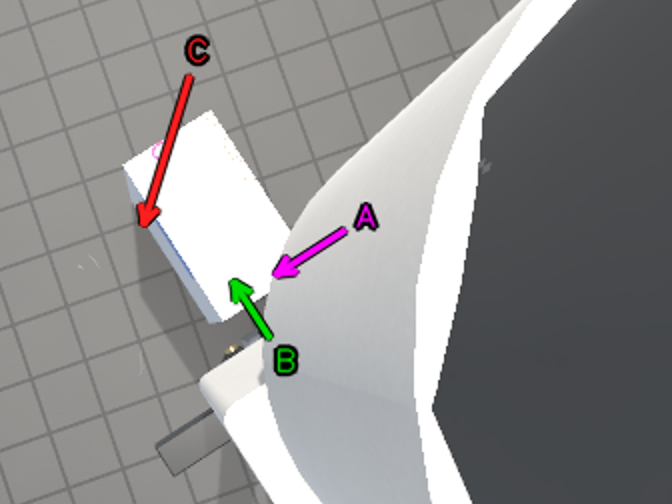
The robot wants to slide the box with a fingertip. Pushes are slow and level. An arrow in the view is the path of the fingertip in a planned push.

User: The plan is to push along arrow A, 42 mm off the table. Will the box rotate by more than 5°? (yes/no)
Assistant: yes
